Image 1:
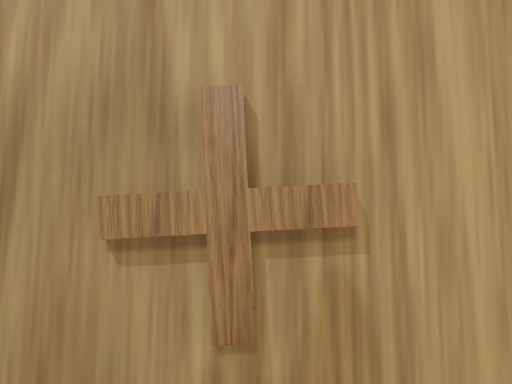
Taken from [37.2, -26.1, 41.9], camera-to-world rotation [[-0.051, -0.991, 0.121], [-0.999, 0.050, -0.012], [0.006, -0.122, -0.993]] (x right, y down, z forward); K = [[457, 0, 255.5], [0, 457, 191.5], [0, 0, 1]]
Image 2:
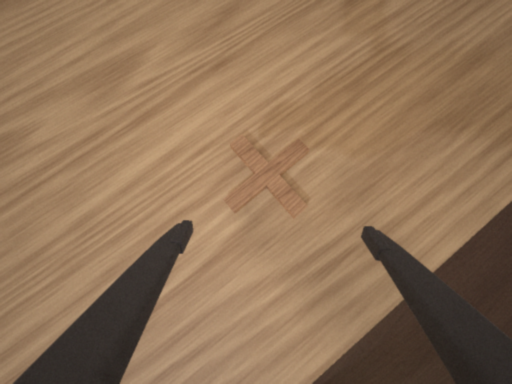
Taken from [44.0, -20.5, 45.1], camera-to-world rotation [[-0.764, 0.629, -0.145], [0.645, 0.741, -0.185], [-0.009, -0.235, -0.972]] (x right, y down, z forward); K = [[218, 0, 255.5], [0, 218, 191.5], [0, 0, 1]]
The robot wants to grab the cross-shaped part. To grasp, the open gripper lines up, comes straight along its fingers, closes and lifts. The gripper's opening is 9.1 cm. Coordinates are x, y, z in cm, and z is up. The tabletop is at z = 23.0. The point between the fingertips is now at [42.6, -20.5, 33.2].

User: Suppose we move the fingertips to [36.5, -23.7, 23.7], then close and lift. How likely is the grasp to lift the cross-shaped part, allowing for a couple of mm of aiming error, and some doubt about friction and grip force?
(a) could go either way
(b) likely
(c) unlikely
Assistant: a
